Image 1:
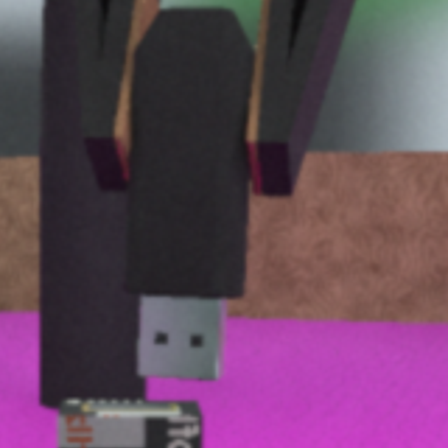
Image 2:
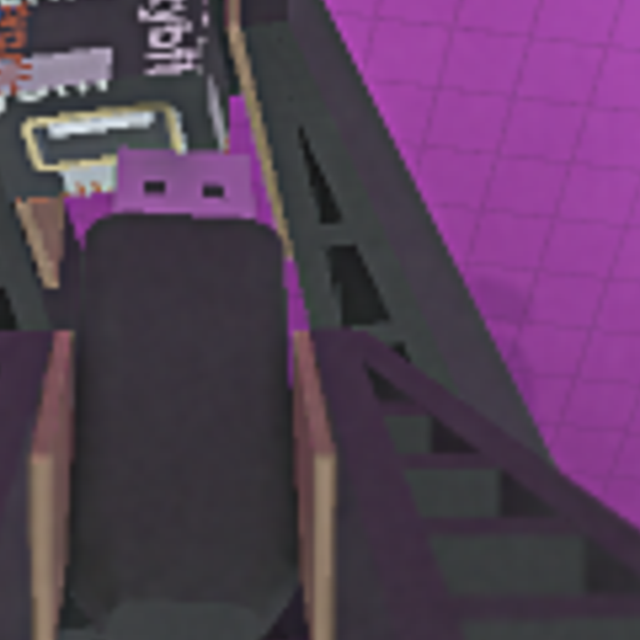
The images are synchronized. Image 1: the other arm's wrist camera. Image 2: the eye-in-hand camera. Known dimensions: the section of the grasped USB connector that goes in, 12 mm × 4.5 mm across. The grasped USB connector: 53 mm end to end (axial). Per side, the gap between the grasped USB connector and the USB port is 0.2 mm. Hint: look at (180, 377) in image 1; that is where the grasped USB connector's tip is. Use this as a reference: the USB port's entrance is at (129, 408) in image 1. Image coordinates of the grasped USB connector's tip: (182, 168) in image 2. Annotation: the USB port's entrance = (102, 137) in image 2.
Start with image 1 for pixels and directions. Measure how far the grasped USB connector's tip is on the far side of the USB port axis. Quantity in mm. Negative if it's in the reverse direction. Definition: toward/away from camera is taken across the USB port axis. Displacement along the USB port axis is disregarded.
-0.7
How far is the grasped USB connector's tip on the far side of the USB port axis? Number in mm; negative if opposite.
-0.7
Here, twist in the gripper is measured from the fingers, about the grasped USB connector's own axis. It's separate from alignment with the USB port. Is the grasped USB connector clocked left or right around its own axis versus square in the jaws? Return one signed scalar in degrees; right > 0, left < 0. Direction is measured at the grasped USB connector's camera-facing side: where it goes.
-4
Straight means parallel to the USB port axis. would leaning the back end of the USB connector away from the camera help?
no
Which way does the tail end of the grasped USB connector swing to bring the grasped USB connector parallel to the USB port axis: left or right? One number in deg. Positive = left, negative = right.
+2
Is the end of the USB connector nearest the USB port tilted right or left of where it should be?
left
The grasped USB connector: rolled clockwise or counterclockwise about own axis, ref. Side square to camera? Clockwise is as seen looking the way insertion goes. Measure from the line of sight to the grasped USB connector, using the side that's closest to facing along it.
clockwise
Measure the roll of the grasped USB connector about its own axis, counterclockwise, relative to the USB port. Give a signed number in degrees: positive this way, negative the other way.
-15
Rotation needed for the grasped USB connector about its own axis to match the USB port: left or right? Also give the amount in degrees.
right, 15°
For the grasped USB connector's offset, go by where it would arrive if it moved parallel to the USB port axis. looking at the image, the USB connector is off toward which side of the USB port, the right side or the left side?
the right side
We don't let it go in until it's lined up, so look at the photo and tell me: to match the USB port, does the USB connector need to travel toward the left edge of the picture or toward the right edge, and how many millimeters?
Toward the left edge, 7.5 mm
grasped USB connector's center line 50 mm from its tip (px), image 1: (196, 32)
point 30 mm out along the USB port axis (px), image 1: (129, 204)
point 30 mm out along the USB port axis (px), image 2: (81, 380)
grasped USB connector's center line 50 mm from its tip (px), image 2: (182, 600)
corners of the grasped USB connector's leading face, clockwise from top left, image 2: (117, 145), (250, 153), (246, 191), (114, 184)
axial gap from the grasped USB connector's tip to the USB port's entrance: 4.7 mm
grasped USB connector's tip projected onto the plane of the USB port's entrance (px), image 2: (183, 134)
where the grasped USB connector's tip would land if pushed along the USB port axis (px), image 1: (180, 409)
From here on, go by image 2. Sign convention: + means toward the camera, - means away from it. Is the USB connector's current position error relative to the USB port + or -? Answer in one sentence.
The error is +.
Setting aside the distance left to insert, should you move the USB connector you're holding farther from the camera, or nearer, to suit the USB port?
Farther
